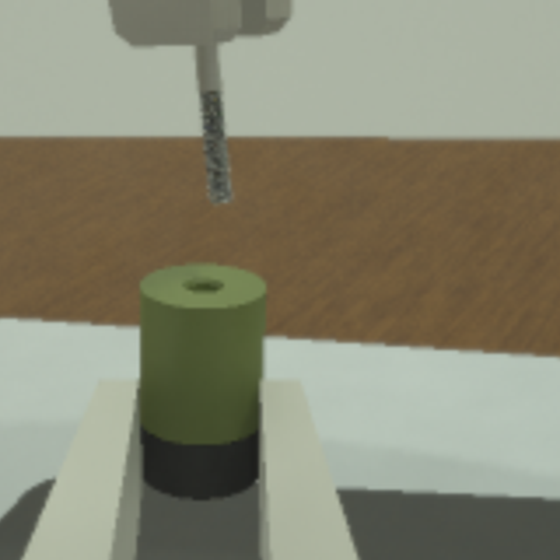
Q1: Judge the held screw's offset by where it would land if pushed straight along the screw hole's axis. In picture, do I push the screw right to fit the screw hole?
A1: No

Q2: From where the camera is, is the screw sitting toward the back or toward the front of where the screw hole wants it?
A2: back

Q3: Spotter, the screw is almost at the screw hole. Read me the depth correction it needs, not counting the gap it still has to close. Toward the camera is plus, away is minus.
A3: +2.4 mm

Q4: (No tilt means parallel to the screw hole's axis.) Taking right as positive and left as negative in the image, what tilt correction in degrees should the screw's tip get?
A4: -7°

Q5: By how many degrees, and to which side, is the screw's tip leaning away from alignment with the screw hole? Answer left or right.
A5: 7 degrees, right

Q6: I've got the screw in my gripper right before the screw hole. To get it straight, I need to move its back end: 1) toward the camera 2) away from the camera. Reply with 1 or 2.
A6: 1

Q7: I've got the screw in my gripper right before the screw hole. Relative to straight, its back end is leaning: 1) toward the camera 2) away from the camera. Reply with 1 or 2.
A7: 2

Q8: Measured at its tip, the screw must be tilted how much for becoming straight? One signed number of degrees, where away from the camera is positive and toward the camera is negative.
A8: +6°
